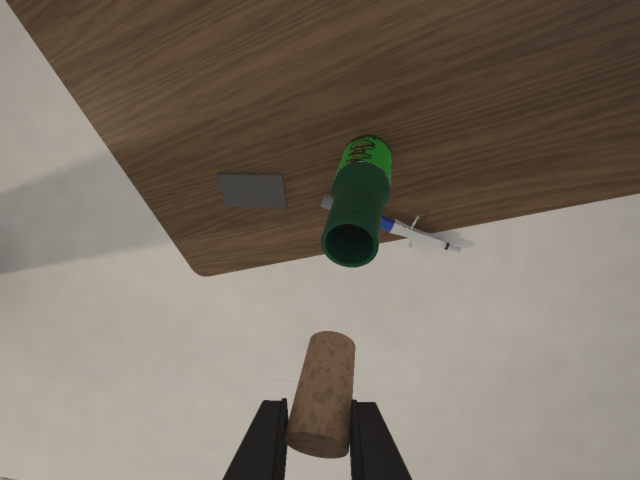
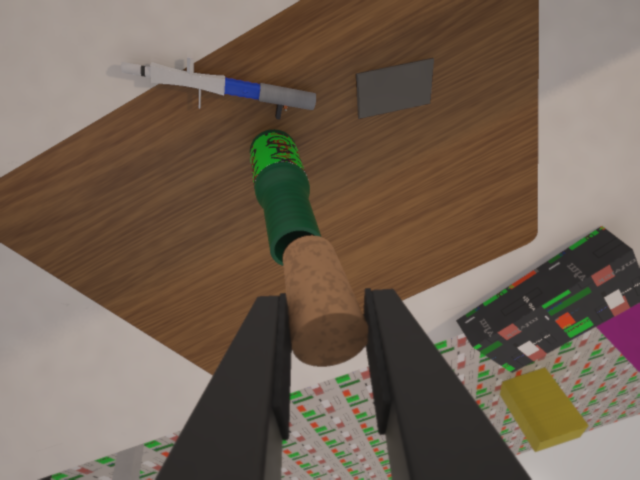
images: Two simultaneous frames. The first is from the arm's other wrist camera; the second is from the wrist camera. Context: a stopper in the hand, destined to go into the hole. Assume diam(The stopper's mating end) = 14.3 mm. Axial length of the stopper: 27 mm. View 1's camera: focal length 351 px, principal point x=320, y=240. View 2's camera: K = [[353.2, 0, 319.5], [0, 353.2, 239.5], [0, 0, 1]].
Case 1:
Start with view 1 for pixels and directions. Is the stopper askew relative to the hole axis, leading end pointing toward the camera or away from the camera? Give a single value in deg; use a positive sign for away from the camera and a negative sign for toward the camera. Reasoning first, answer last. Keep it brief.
If it were straight, the stopper would be seen about 52° from end-on
It's seen about 58° from end-on
Its tail end leans 58 - 52 = 6° away from the camera, so its leading end points toward the camera
Answer: -6
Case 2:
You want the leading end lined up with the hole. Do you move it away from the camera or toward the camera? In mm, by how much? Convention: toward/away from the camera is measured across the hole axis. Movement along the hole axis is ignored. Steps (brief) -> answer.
View 1: leading end at x=332, y=344, hole at x=349, y=244
View 2: leading end at x=309, y=257, hole at x=297, y=248
Let g be the gap along the axis, d the offset away from view 1's camera, and s the offset to the right in view 1
s ≈ 1.0 mm
In view 1 it looks 28.9 mm out along the axis: 0.59 g + 0.81 d - 0.01 s = 28.9
In view 2 it looks 3.0 mm out along the axis: 0.68 g - 0.72 d - 0.14 s = 3.0
Solving: g = 23.9 mm, d = 18.3 mm
Answer: 18.3 mm toward
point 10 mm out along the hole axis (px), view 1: x=345, y=264
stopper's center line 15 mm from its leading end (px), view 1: x=324, y=396
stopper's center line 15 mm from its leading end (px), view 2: x=320, y=298
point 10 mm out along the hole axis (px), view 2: x=302, y=269
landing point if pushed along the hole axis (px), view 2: x=294, y=203
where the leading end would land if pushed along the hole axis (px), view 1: x=343, y=287
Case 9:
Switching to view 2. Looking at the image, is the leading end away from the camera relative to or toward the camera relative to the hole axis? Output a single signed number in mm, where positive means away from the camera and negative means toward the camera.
-18.0
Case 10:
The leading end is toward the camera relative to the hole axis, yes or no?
yes
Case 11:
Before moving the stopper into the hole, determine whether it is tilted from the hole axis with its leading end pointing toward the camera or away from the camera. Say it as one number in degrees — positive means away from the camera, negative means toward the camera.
+6
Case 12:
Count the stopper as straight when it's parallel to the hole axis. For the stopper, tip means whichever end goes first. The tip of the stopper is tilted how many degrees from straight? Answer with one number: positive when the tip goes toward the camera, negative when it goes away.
-6°
